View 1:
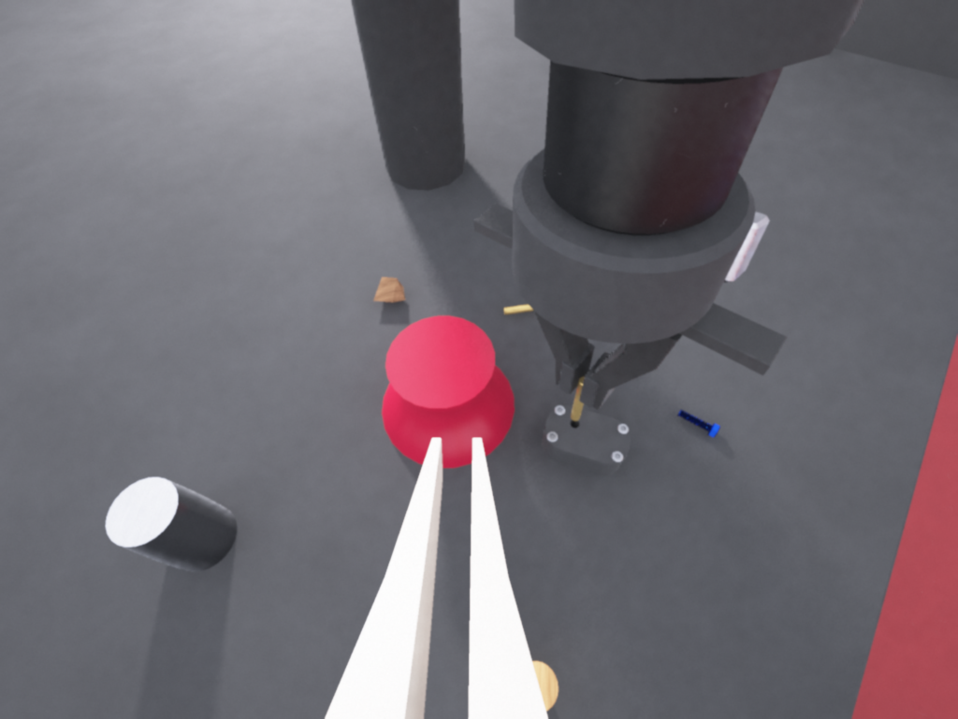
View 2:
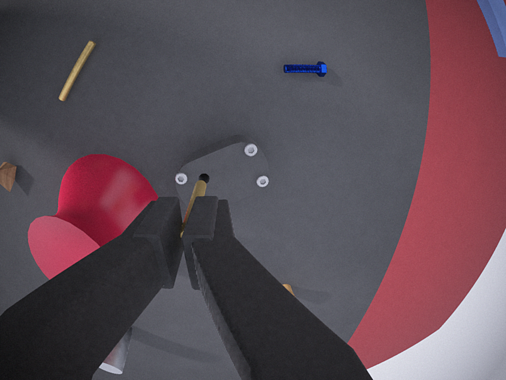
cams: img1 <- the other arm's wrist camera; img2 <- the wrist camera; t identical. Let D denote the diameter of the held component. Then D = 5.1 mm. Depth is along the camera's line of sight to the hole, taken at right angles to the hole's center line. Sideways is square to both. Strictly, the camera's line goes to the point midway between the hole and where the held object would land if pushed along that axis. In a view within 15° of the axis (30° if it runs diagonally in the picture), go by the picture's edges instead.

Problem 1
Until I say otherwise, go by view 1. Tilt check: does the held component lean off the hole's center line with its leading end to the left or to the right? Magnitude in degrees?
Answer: 2 degrees right
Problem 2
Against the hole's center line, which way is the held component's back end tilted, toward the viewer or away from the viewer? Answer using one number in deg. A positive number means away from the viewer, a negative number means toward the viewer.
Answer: 1
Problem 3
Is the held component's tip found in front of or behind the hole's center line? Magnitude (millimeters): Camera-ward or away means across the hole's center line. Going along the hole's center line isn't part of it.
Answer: 0.2 mm behind
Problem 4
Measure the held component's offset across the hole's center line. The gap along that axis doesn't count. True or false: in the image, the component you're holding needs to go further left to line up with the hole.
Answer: False
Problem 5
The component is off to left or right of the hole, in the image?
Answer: Left
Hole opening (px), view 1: [574, 423]
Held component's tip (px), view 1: [575, 417]
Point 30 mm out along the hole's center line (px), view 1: [583, 399]
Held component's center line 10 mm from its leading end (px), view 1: [577, 408]
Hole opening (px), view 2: [204, 178]
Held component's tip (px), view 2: [200, 185]
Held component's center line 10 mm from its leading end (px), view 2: [198, 194]
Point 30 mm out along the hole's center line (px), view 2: [199, 208]
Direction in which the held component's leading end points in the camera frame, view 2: [-0.10, -0.41, 0.91]
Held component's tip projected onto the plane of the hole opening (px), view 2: [202, 179]
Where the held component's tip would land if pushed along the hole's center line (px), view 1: [573, 422]
